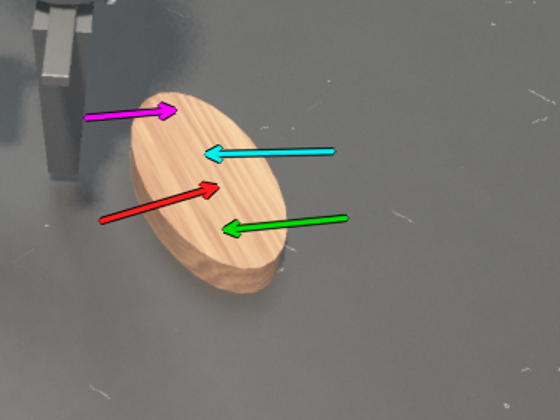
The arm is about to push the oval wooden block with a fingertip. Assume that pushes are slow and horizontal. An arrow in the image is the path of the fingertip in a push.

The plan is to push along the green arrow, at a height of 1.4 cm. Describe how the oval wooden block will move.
It slides, and turns clockwise by about 25° (seen from above).

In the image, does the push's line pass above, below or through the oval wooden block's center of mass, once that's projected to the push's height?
Below it

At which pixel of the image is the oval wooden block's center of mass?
[205, 188]

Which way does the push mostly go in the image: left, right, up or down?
left
